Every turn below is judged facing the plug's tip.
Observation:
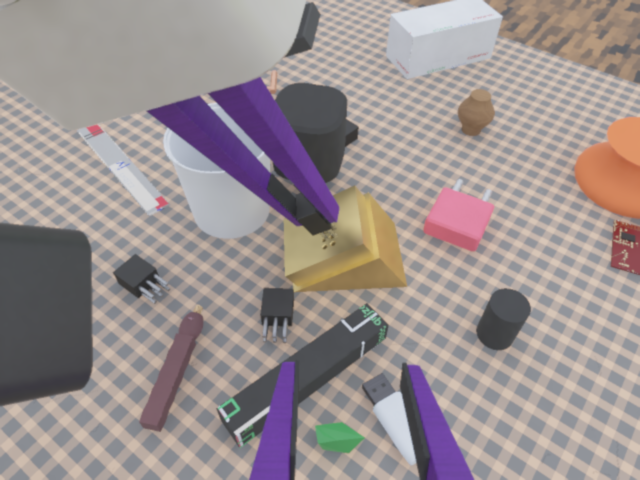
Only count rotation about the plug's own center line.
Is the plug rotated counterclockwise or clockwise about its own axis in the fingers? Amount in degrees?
Clockwise, 16°

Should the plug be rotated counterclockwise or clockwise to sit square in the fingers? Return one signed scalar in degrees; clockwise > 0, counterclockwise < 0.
-16
